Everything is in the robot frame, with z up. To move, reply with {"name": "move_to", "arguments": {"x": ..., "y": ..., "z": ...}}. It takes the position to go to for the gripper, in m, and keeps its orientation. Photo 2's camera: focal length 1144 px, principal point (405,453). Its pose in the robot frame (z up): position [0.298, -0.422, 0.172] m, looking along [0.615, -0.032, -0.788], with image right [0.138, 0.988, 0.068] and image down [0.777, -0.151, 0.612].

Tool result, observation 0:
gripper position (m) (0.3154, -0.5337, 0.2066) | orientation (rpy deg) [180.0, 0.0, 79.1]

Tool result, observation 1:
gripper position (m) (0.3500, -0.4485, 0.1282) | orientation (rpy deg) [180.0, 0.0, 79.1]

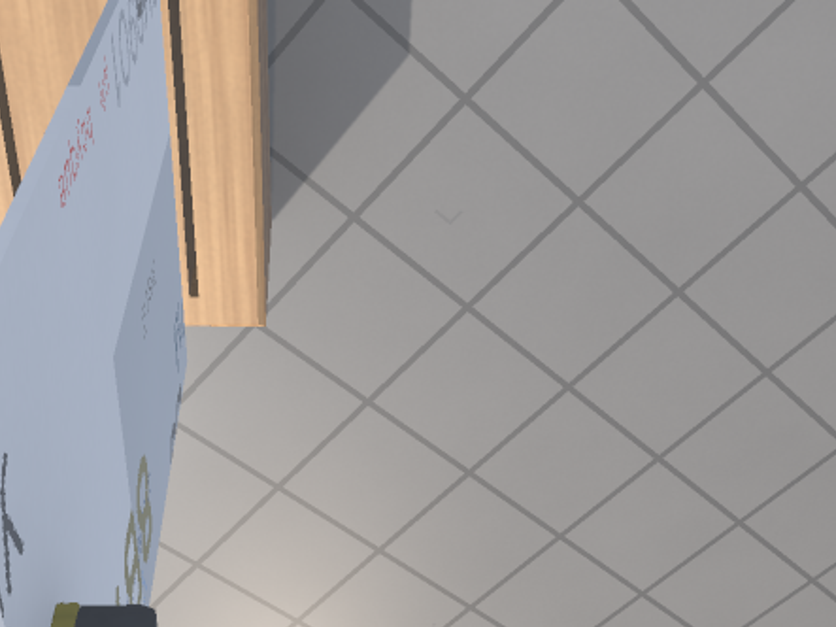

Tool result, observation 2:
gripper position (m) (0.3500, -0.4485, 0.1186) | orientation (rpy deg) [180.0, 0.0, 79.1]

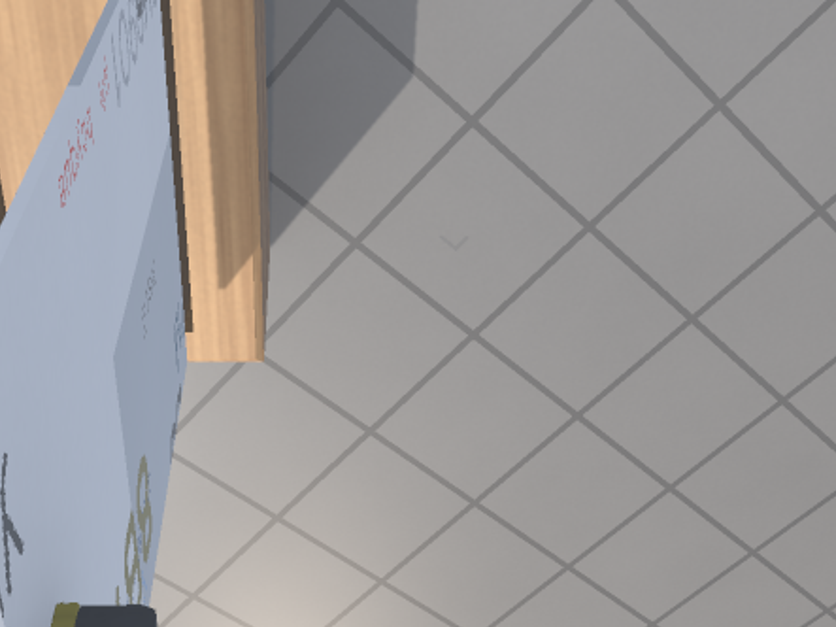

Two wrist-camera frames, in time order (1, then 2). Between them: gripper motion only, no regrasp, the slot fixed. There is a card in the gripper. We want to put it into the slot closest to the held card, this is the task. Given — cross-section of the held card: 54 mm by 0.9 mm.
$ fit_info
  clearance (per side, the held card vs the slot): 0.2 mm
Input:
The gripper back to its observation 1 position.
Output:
{"name": "move_to", "arguments": {"x": 0.3500, "y": -0.4485, "z": 0.1282}}
